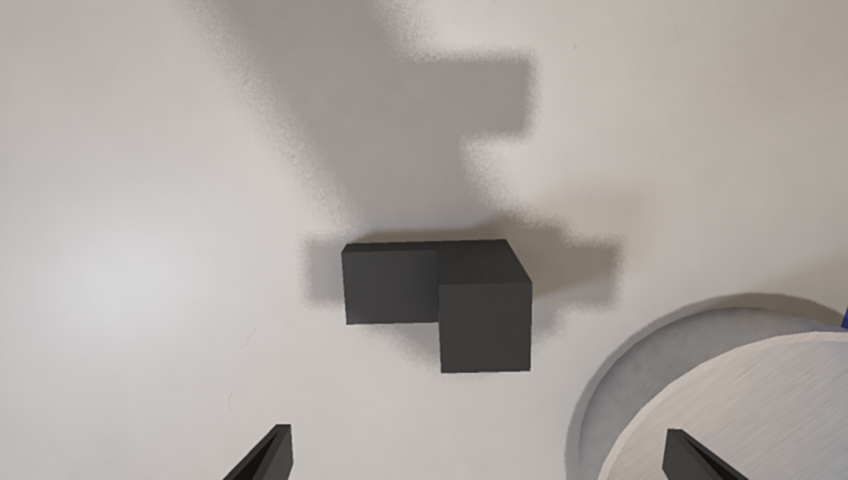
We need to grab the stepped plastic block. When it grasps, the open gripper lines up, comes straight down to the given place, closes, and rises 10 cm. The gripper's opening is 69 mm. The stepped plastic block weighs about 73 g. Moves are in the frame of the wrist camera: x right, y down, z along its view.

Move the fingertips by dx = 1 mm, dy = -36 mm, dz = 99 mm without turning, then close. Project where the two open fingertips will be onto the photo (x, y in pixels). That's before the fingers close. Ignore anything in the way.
(363, 244) and (544, 246)

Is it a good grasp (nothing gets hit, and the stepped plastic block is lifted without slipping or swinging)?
No

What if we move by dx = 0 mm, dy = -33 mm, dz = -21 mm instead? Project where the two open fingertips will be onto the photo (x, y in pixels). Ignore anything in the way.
(255, 272) and (732, 277)

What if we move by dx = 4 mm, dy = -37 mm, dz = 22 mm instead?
(334, 242) and (636, 246)
